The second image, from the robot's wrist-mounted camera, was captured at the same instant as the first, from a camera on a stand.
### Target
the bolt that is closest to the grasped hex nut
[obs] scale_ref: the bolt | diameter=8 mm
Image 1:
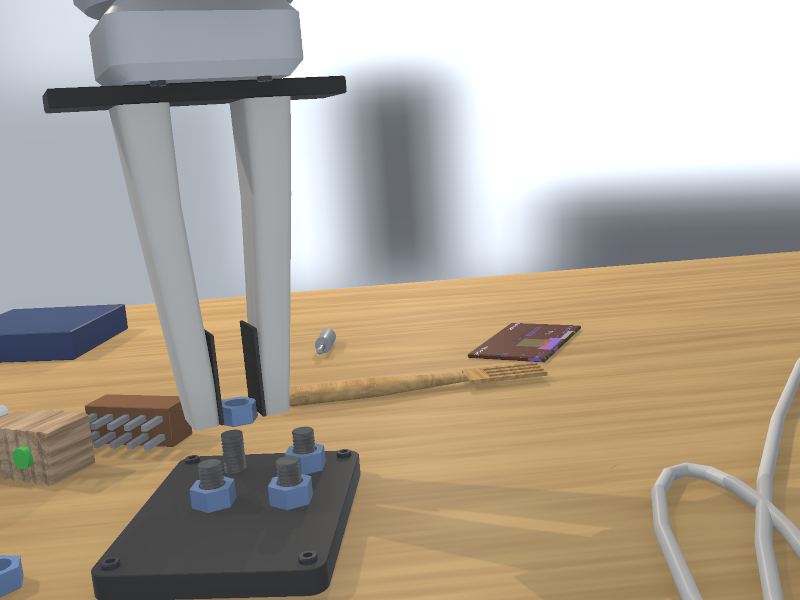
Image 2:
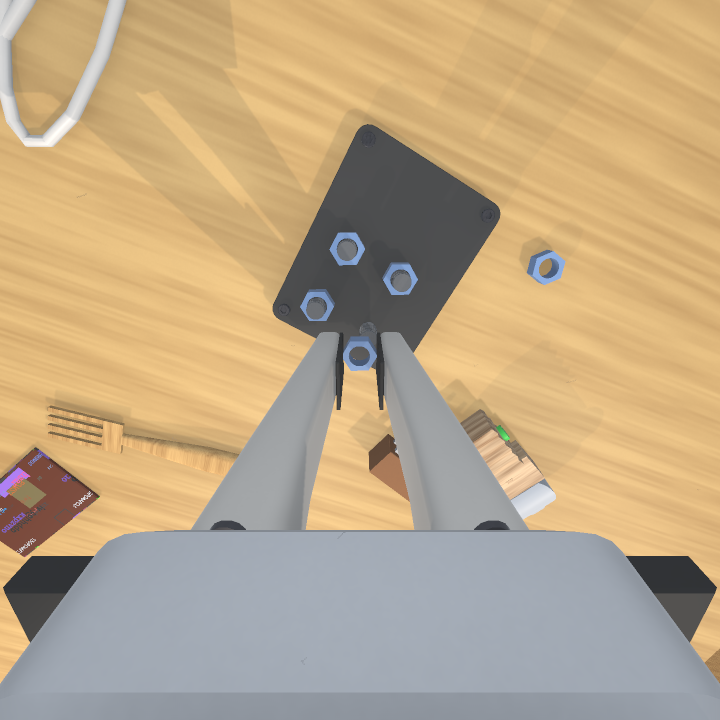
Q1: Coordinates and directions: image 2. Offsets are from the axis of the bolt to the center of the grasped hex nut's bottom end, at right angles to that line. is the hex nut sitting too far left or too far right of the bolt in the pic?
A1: too far left
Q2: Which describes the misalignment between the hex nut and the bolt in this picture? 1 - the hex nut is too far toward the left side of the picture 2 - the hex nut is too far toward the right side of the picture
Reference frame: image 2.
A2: 1
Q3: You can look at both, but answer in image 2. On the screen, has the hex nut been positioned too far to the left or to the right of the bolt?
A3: It has been positioned too far to the left.
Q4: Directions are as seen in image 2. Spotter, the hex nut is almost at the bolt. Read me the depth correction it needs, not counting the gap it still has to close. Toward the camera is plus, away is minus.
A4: +4 mm
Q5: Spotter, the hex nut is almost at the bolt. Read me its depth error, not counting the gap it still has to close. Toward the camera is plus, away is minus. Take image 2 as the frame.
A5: -4 mm
